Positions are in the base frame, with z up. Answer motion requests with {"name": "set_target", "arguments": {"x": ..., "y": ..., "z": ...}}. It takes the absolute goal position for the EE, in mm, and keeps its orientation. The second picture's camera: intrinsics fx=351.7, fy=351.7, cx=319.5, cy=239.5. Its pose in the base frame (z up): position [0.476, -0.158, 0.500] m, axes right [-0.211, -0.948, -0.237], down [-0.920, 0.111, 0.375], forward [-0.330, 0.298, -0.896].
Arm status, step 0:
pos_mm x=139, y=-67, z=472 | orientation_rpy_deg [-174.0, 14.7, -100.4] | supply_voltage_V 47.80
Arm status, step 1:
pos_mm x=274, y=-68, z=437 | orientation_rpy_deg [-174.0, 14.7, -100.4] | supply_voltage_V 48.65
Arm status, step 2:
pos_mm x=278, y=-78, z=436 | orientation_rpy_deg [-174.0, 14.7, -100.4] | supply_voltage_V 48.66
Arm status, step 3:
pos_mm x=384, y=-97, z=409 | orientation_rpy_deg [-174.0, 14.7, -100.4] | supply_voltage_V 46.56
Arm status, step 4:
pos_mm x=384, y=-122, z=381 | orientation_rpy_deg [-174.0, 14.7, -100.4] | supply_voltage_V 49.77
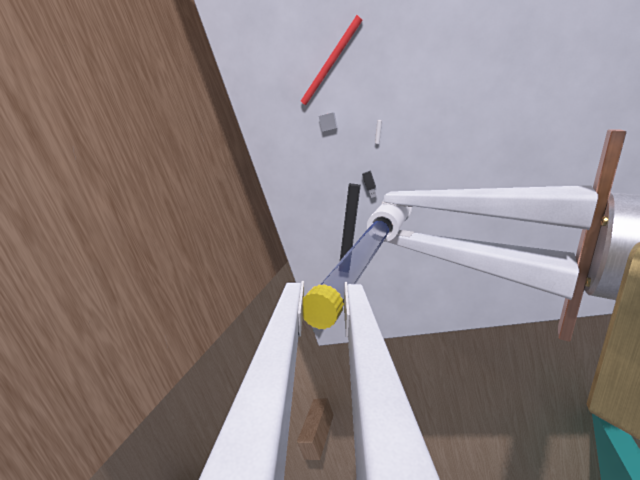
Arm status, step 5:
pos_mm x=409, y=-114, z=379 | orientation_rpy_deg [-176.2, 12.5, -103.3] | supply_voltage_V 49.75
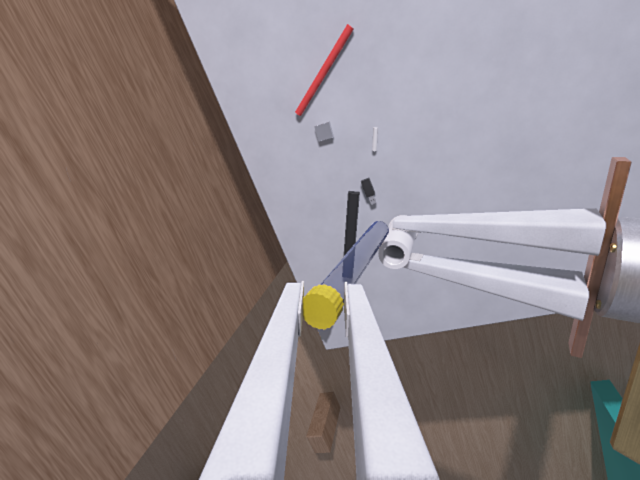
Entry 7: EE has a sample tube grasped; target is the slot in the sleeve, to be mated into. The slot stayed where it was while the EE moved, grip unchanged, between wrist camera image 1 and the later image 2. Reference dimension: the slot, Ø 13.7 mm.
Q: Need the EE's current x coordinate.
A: 409
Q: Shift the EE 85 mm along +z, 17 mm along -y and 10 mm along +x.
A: {"name": "set_target", "arguments": {"x": 419, "y": -131, "z": 464}}
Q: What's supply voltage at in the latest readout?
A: 49.75 V
